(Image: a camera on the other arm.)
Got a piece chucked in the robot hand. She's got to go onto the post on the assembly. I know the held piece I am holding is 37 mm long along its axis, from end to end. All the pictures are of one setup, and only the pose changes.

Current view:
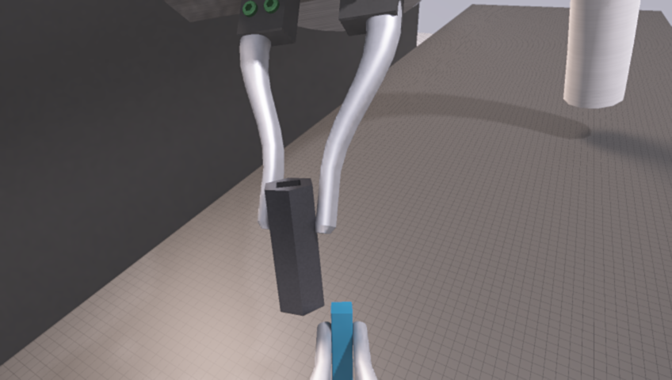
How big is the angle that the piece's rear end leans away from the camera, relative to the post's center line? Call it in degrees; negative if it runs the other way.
-0.7

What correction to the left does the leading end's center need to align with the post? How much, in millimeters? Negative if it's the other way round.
-12

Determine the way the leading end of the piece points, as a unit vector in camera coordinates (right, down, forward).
[0.08, 0.96, 0.25]

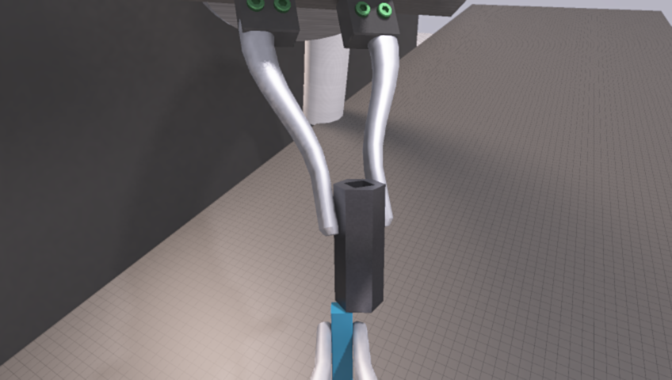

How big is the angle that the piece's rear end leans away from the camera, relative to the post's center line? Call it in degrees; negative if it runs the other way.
0.0

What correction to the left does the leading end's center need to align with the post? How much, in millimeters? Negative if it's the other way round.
5

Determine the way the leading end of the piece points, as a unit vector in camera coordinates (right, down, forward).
[0.01, 0.97, 0.24]

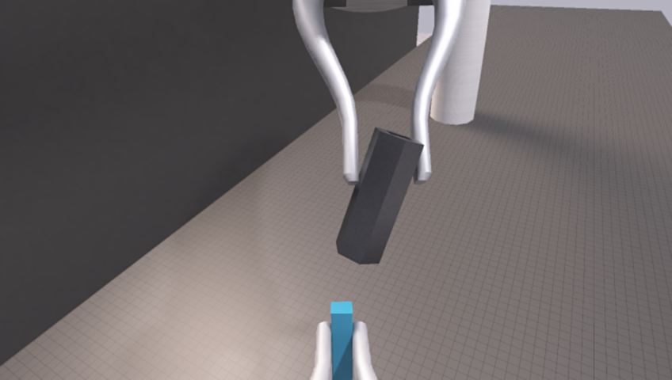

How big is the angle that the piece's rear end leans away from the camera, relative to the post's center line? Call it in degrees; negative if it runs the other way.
-0.8

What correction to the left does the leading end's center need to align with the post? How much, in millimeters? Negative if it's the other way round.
5

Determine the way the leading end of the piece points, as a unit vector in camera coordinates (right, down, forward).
[-0.30, 0.92, 0.25]

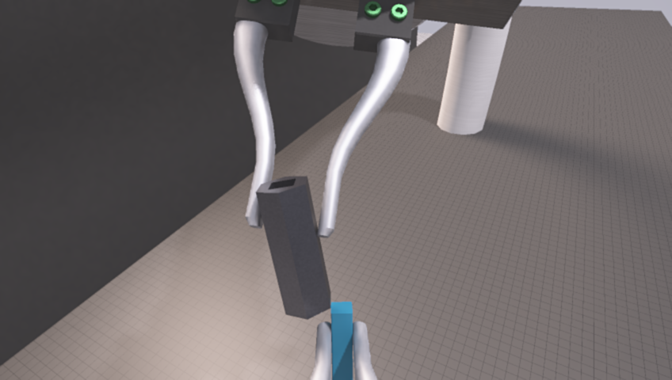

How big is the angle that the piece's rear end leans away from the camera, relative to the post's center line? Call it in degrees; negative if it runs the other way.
-2.7

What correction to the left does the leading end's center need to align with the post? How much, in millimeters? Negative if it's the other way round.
-10

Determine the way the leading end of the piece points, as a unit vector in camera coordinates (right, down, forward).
[0.17, 0.94, 0.29]

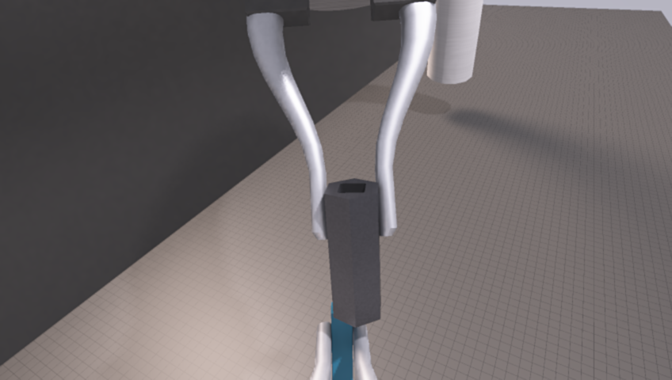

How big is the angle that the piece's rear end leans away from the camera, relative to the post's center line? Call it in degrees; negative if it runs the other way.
-6.2

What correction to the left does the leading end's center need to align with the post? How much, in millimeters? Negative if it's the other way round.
5

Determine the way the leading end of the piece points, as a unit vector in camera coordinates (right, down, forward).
[0.06, 0.94, 0.34]

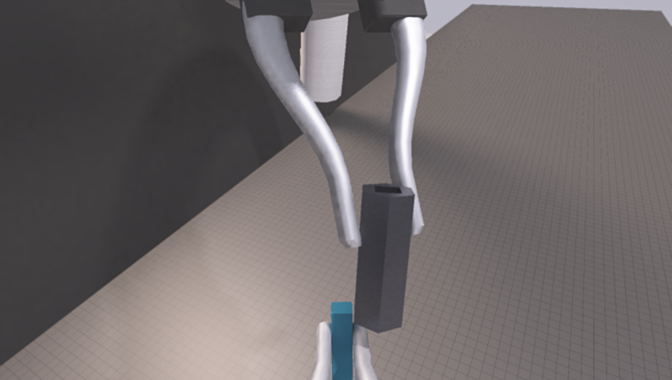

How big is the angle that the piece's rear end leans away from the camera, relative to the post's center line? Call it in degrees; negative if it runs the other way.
0.4

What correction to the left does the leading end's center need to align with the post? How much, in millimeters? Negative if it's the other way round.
10

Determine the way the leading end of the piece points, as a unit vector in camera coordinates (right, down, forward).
[-0.05, 0.97, 0.24]

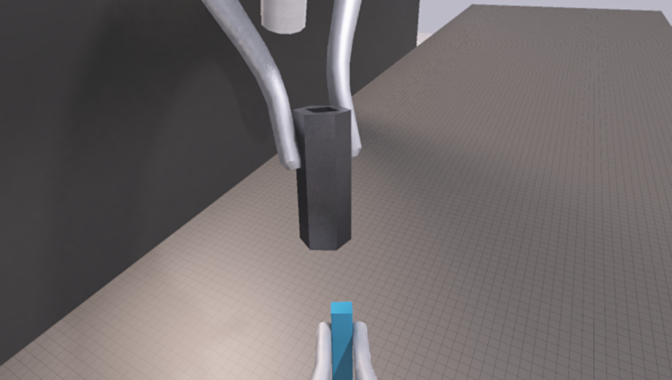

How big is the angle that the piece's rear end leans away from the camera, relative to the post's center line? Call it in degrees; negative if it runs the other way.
-7.0

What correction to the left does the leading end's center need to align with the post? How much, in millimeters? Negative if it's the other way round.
-4

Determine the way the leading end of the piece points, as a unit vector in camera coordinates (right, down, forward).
[0.02, 0.93, 0.36]

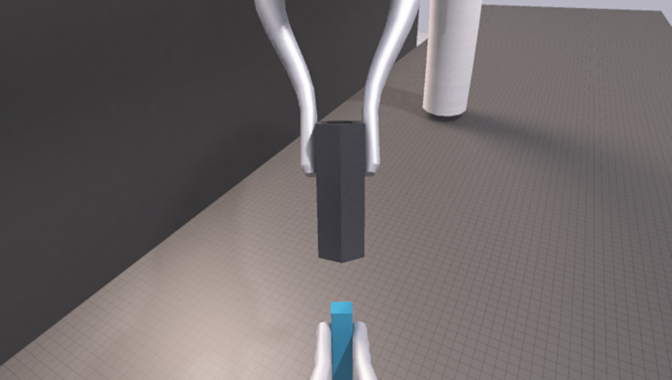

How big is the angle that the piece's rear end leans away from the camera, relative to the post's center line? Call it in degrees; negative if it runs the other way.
0.0

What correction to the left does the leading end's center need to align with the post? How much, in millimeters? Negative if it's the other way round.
0

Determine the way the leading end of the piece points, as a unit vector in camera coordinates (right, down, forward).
[0.01, 0.97, 0.24]
